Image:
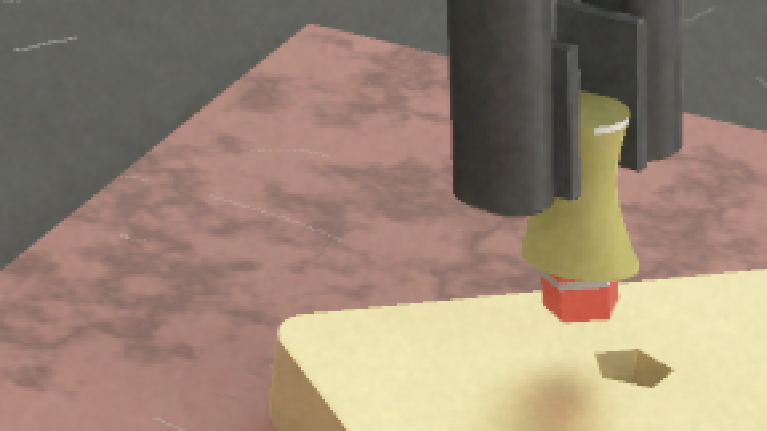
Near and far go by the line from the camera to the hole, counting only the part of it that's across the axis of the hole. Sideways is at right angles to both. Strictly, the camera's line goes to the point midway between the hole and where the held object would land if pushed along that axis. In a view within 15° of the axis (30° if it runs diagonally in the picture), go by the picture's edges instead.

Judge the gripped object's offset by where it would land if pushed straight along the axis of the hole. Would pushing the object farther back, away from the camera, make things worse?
Yes

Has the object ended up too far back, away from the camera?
Yes

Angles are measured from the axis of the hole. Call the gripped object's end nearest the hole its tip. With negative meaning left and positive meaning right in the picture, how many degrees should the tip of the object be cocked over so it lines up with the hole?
-11°

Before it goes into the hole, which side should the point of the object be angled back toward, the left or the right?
It should be angled back toward the left.

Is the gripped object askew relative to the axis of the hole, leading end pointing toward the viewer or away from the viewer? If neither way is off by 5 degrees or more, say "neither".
neither

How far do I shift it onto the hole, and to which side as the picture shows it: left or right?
8.0 mm to the right

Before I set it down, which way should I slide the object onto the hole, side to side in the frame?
Right

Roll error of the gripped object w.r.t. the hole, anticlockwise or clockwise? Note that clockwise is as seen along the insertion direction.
anticlockwise

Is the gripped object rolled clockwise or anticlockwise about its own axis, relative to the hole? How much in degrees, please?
anticlockwise, 15 degrees
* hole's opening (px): (632, 367)
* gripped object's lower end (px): (582, 309)
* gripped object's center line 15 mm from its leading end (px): (575, 214)
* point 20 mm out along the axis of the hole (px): (652, 245)
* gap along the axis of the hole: 6.7 mm
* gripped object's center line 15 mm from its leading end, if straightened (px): (596, 217)
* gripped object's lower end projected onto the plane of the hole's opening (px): (575, 349)
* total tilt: 11 degrees
